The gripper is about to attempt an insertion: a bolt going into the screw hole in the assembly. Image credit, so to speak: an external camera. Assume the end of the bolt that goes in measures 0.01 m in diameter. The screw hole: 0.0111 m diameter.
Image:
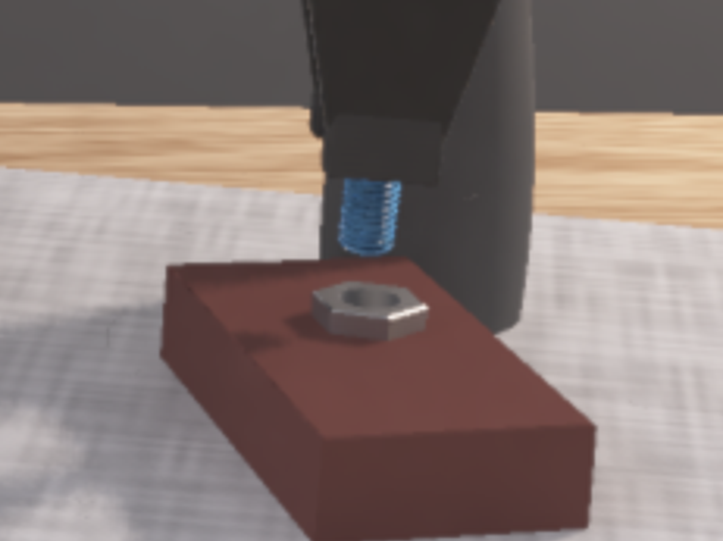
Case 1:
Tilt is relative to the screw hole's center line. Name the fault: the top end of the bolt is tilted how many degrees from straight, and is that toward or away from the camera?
13 degrees toward the camera

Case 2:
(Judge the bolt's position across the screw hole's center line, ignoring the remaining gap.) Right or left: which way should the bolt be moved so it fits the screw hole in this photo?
right

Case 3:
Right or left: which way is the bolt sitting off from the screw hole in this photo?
left
